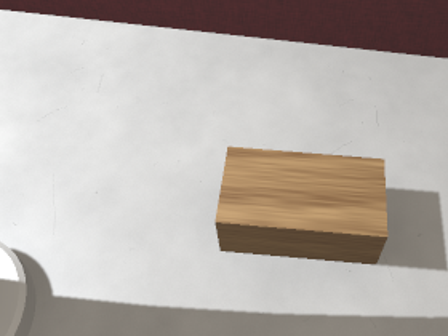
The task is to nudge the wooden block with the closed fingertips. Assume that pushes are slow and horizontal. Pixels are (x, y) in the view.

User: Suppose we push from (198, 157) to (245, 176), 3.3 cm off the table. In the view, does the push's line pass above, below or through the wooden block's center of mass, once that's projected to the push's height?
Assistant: Through it

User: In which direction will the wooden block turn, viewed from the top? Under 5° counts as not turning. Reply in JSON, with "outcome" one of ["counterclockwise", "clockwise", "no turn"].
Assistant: {"outcome": "no turn"}
